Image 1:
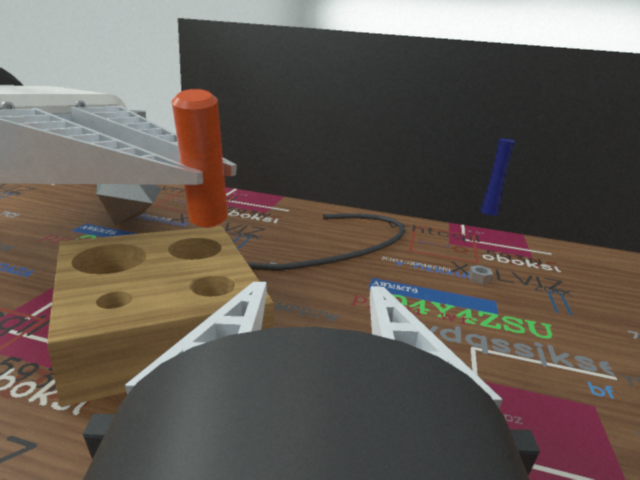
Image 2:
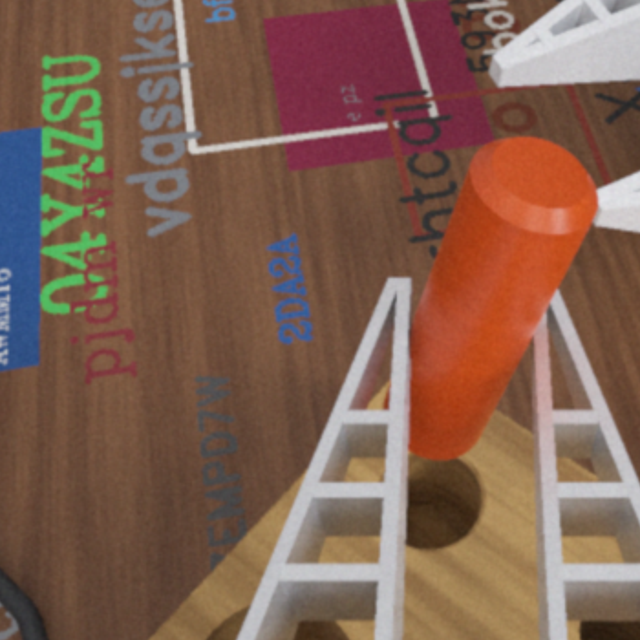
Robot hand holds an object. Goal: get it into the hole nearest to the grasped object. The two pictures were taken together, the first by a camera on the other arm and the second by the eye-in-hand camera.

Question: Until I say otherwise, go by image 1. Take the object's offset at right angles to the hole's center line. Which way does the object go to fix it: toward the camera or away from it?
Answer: Toward the camera, 0.9 mm.
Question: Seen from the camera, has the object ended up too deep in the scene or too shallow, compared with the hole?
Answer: Too deep
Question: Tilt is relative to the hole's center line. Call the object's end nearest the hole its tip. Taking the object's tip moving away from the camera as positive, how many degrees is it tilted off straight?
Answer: 13°
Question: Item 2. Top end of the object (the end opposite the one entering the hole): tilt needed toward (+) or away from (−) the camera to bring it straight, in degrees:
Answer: -13°
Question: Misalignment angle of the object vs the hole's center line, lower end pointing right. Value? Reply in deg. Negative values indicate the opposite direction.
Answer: 4
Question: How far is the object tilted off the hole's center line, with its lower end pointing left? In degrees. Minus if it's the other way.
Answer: -4
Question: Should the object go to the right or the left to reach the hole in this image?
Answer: The right
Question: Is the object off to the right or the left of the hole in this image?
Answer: The left
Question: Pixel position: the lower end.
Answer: (209, 219)
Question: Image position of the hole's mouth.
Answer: (213, 284)
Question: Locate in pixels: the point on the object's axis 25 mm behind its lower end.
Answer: (202, 166)
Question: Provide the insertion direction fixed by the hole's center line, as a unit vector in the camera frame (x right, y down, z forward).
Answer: [-0.08, 0.91, 0.40]
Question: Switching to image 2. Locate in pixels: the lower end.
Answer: (430, 422)
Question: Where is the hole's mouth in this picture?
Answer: (428, 496)
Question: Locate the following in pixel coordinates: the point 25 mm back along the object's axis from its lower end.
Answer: (474, 322)
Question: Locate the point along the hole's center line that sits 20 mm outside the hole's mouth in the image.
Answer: (429, 446)
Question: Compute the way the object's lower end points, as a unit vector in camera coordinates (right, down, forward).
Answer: [-0.27, 0.63, 0.73]
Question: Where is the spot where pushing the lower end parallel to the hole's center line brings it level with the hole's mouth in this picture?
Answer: (427, 503)
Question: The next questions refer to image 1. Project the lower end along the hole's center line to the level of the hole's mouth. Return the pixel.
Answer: (210, 283)
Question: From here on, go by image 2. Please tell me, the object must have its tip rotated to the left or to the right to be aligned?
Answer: To the right.
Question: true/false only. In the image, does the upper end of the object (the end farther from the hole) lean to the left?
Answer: false
